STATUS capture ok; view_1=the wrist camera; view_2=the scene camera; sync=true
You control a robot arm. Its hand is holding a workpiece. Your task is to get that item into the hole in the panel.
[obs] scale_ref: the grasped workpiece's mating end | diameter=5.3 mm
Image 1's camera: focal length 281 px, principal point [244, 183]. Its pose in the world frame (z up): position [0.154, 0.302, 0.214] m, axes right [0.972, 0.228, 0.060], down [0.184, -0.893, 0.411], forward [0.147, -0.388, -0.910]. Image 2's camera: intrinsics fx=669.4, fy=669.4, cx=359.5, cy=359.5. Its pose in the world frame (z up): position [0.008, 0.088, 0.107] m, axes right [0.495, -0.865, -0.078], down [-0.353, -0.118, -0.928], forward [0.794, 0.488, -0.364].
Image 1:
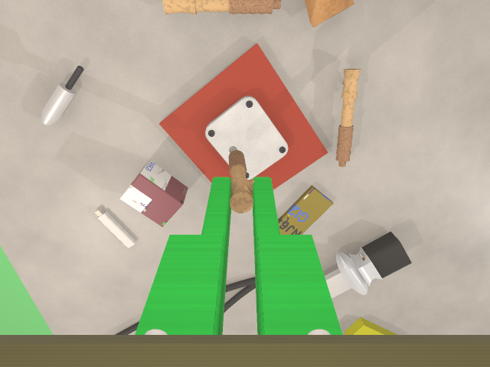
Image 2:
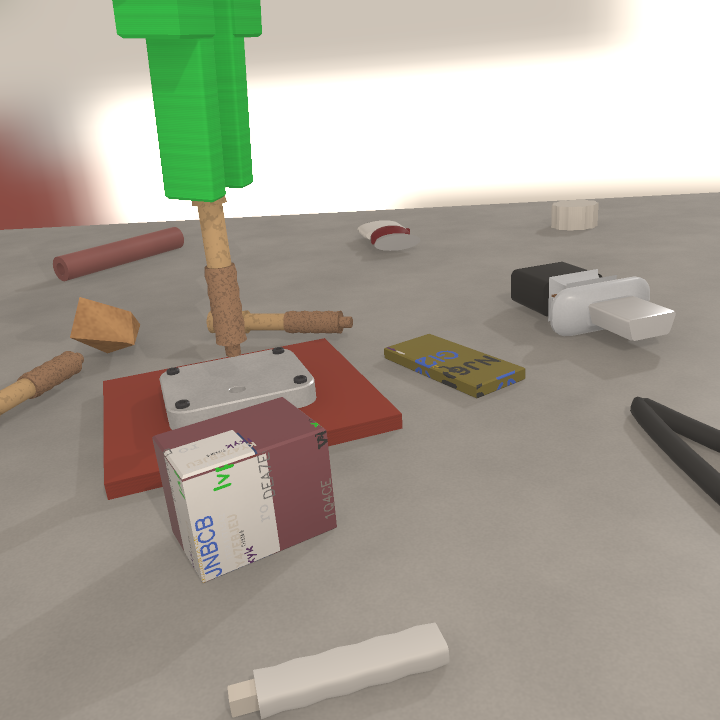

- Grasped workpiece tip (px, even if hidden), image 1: [236, 155]
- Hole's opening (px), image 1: [233, 150]
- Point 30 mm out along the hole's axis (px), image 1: [234, 164]
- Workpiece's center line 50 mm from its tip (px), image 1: [239, 184]
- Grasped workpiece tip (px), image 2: [233, 354]
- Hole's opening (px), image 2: [237, 389]
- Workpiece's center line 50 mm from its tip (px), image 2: [210, 211]
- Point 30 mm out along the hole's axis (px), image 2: [224, 308]
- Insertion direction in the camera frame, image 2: [0.08, 0.93, 0.36]
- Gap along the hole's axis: 12.6 mm
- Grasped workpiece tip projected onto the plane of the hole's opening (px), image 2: [238, 387]
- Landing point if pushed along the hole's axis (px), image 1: [235, 149]
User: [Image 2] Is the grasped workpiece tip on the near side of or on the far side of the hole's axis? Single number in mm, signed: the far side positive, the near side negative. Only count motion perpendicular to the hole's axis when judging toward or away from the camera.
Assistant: 1.8
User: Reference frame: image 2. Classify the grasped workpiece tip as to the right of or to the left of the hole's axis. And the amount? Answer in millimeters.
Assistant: Right, 0.7 mm
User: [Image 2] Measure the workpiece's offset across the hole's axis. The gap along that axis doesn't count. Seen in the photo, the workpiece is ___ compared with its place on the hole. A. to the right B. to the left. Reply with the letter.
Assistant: A
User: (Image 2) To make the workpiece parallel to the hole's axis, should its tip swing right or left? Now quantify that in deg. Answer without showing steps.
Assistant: 0°
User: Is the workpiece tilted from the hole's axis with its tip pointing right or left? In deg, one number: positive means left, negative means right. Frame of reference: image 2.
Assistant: 0
